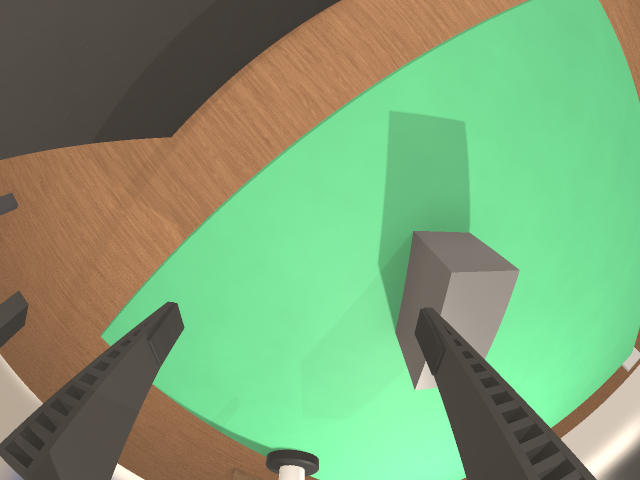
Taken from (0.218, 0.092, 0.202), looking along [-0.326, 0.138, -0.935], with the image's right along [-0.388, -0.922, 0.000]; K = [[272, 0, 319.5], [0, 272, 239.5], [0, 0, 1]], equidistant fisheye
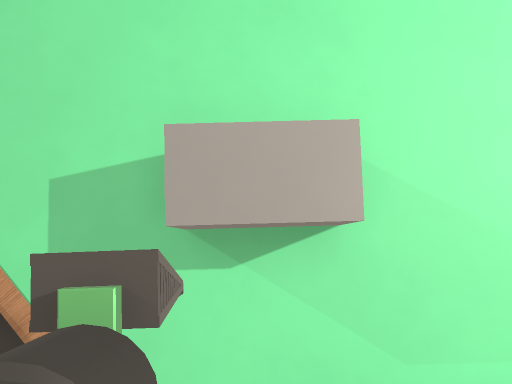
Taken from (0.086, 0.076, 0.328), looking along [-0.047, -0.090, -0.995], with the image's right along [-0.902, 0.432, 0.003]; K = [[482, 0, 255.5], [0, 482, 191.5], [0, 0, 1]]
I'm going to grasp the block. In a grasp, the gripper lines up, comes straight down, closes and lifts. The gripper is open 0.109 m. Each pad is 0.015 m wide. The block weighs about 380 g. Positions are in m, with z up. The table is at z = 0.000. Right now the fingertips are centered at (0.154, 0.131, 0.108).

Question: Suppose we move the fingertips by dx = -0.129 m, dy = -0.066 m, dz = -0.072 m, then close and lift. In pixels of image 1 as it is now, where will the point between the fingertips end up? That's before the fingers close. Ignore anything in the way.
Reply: (432, 350)

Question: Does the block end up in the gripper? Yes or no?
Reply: Yes

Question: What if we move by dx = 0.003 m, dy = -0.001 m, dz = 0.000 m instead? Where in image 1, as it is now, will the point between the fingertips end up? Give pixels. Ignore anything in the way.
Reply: (294, 318)

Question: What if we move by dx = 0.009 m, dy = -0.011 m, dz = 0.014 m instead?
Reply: (308, 320)
